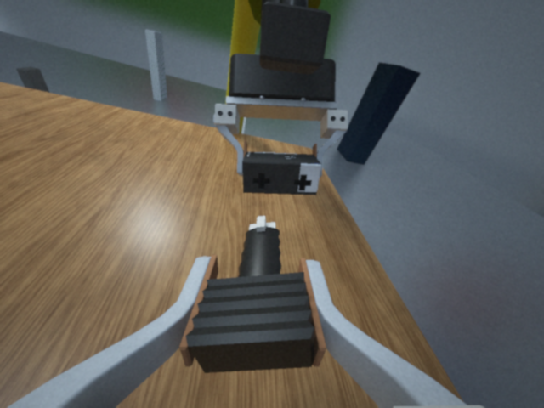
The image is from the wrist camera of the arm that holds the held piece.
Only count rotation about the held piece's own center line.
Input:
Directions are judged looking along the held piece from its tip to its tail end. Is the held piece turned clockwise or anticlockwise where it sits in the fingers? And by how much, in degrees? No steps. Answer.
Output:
clockwise, 11°
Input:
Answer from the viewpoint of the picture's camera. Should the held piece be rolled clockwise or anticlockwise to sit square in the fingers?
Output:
clockwise
